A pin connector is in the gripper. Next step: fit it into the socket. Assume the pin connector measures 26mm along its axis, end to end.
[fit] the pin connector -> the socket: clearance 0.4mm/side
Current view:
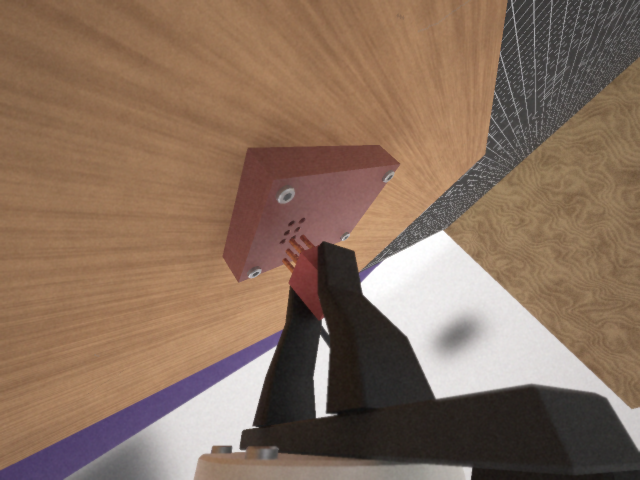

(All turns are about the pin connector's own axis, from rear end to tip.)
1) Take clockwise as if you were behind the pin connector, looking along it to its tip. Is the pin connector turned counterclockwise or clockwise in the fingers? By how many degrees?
0°
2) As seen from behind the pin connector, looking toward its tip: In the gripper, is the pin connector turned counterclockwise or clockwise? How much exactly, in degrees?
0°
